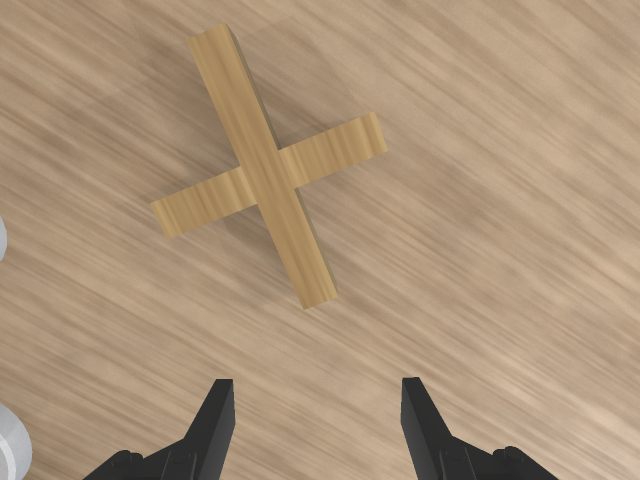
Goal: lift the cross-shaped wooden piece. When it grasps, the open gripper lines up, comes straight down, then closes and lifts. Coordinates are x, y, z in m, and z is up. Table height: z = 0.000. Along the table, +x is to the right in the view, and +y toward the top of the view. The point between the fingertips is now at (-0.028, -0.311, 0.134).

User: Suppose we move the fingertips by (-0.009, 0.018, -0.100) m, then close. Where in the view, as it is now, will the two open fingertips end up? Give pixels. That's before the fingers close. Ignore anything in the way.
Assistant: (251, 270) and (353, 269)

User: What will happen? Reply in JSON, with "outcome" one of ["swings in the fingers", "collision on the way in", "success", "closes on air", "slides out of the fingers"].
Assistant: {"outcome": "closes on air"}

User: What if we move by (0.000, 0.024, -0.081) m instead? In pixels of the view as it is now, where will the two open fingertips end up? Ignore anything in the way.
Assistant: (261, 270) and (372, 269)

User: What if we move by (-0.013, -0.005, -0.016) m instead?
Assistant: (211, 389) and (361, 388)

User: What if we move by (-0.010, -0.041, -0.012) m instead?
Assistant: (220, 473) and (366, 471)

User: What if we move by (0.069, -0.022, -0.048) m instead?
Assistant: (398, 382) and (520, 381)

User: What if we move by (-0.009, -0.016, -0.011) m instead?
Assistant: (218, 420) and (371, 419)

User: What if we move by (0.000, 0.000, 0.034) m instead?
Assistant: (210, 476) and (426, 474)

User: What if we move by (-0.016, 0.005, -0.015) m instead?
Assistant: (199, 366) and (352, 365)
